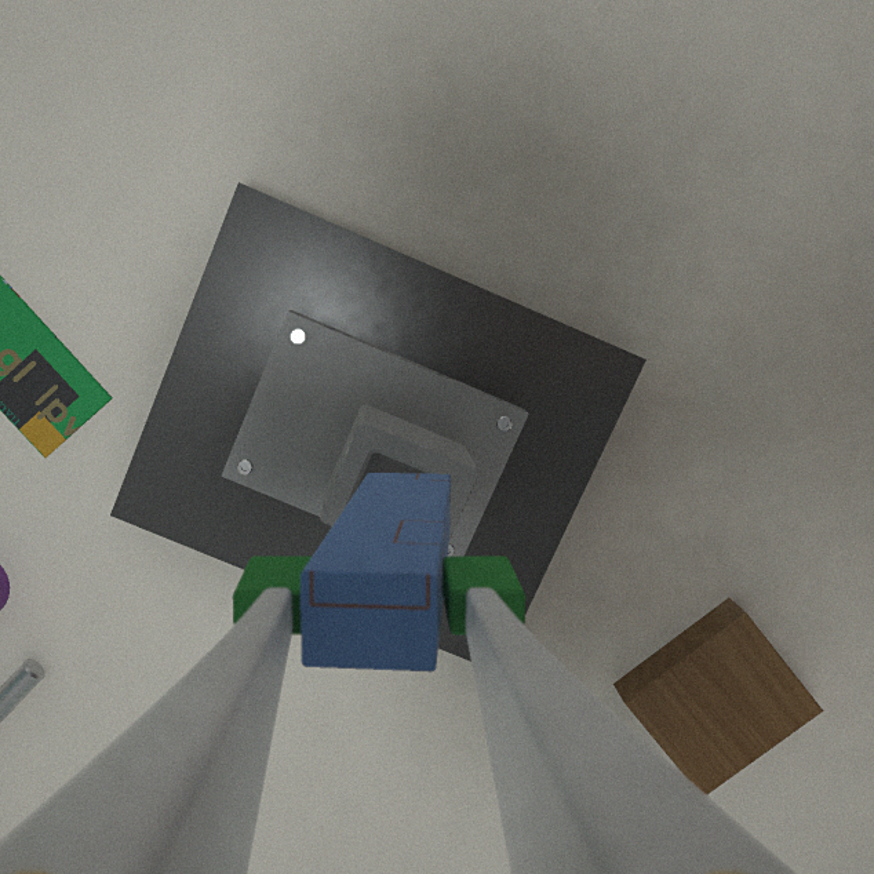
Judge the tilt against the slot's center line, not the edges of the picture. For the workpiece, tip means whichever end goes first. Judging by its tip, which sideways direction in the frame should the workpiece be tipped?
Left
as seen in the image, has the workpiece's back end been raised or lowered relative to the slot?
it's been raised.
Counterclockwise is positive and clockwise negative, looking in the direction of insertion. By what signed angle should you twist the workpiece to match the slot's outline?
-23°
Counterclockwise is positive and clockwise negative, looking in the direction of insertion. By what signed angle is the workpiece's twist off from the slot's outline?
+23°
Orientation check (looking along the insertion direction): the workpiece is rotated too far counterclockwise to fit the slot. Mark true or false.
True
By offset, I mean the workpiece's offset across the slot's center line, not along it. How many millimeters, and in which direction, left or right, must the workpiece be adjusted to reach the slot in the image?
2 mm, left
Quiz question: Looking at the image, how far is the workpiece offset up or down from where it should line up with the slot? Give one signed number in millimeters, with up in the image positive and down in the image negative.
+3 mm
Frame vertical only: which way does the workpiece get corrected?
Toward the bottom
